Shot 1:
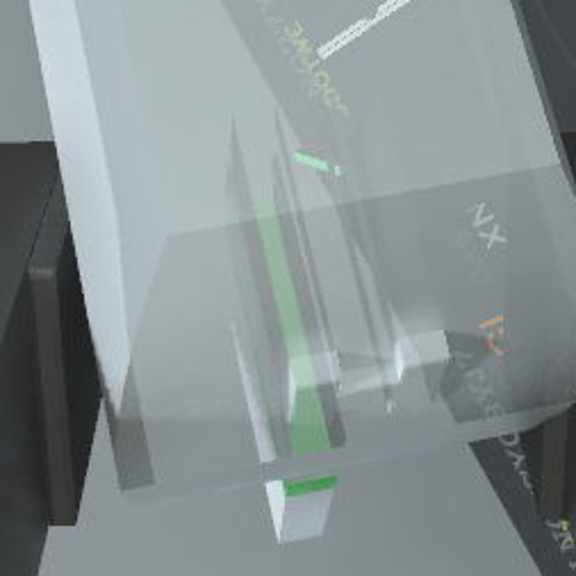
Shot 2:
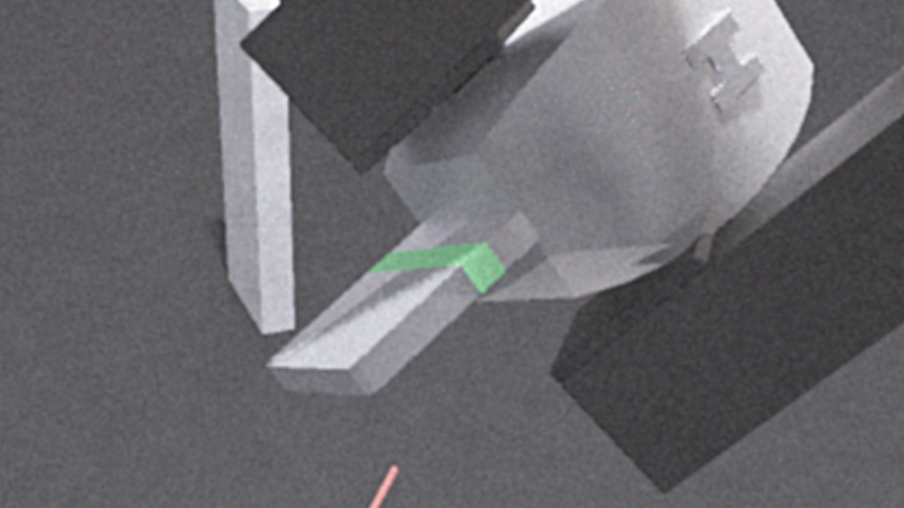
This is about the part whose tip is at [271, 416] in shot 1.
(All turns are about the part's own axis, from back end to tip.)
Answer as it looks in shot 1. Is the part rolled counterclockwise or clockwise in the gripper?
counterclockwise
